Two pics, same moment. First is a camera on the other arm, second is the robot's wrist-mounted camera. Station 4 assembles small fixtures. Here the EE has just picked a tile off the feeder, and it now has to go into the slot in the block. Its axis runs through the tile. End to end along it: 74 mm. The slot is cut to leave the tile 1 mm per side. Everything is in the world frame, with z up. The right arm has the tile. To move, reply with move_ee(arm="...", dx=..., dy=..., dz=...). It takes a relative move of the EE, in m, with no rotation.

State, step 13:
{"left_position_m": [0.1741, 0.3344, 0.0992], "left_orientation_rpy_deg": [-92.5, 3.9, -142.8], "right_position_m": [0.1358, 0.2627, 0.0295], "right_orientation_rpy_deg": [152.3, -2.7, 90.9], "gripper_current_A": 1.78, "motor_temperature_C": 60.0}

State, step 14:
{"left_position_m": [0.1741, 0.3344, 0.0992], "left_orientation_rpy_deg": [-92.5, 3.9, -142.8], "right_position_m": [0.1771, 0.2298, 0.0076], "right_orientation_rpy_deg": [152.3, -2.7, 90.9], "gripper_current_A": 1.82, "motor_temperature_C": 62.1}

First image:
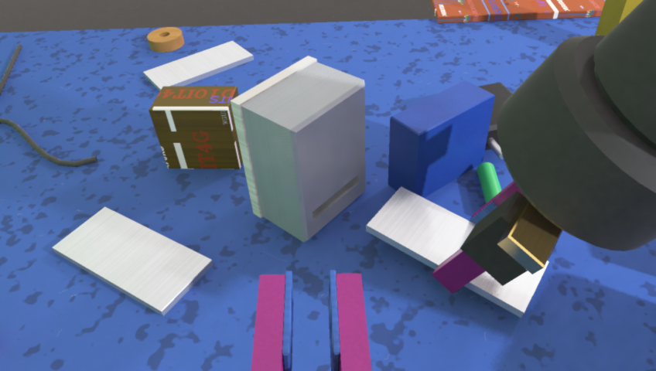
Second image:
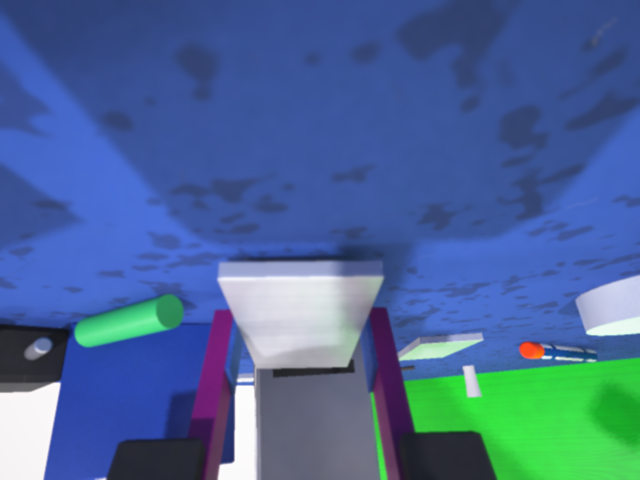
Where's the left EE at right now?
[0.1741, 0.3344, 0.0992]
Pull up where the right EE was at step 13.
[0.1358, 0.2627, 0.0295]
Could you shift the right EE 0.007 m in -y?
move_ee(arm="right", dx=0.0000, dy=-0.0070, dz=0.0000)
